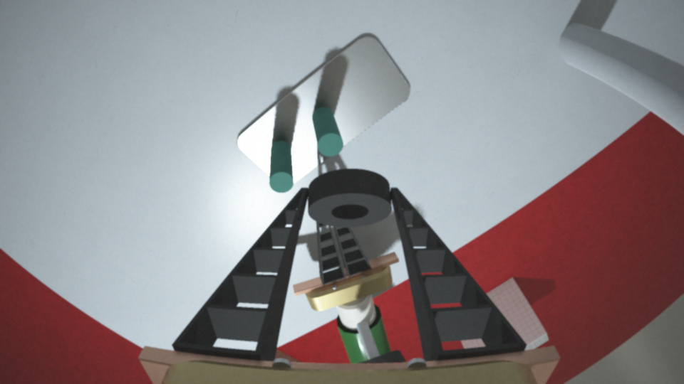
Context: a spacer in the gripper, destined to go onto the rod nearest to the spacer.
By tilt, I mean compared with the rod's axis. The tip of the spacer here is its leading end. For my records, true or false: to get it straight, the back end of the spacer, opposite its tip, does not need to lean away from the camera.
True

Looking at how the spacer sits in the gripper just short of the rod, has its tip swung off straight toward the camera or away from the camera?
Its tip has swung 27° toward the camera.

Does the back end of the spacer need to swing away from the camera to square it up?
No

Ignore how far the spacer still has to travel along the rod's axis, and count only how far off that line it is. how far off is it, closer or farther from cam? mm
closer, 12.3 mm

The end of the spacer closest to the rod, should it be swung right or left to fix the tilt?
It should be swung left.

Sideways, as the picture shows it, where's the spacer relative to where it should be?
Too far right

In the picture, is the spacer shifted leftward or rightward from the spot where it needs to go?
It's shifted rightward.

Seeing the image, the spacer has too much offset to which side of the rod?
The right
